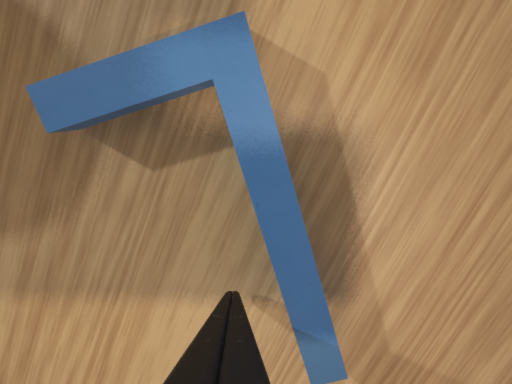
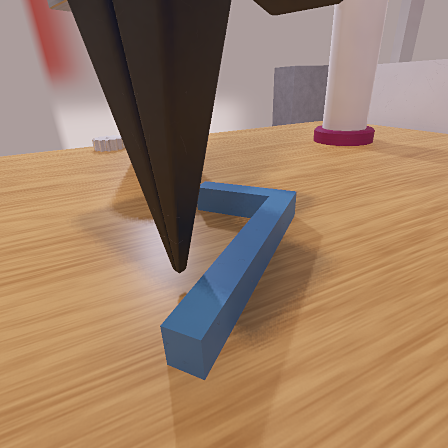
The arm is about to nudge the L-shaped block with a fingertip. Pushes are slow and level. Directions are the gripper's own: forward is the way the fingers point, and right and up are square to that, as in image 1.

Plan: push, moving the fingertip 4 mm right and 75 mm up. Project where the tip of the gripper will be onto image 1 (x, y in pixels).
(241, 117)

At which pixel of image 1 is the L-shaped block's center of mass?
(241, 184)

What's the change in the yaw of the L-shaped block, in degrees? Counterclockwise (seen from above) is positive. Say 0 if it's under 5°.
0

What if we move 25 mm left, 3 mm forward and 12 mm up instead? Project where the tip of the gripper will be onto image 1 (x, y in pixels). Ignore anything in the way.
(175, 264)
